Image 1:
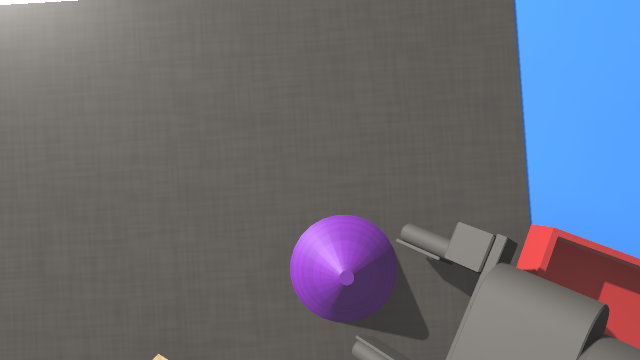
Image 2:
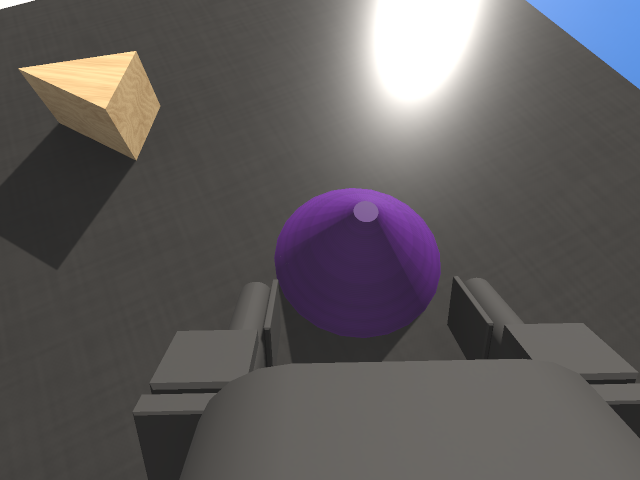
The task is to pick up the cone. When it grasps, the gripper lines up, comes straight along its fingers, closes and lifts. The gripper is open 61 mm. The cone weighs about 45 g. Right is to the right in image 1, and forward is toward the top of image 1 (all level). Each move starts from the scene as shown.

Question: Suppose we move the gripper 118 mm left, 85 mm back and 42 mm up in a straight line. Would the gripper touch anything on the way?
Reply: Yes

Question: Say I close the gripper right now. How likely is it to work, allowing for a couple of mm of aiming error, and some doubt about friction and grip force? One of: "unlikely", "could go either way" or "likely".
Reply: unlikely

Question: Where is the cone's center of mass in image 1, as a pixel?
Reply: [344, 270]

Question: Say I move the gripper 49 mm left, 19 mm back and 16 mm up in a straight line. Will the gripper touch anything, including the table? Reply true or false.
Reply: true

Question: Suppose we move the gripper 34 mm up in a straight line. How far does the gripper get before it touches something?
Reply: All the way

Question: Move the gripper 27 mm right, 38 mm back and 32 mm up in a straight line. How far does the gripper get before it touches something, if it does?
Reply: All the way

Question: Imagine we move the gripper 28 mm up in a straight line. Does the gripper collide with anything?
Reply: No.
